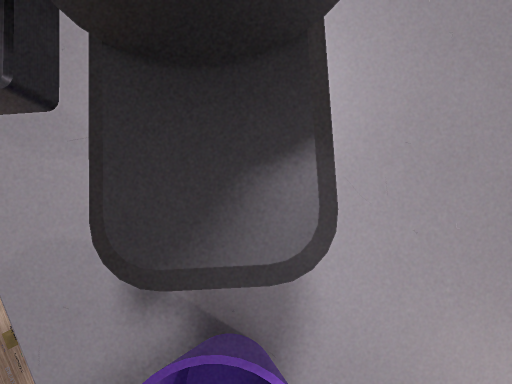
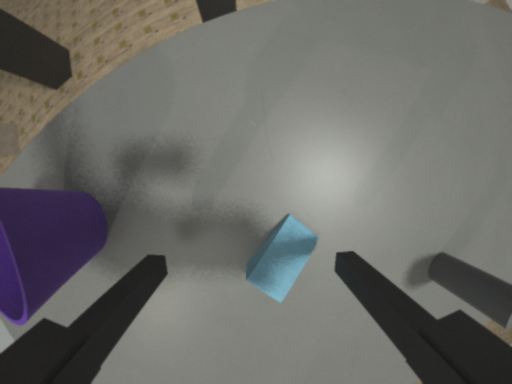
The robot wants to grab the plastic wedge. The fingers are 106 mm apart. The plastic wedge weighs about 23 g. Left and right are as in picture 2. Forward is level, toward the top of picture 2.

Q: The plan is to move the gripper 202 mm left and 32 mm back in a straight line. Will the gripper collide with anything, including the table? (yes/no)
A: yes
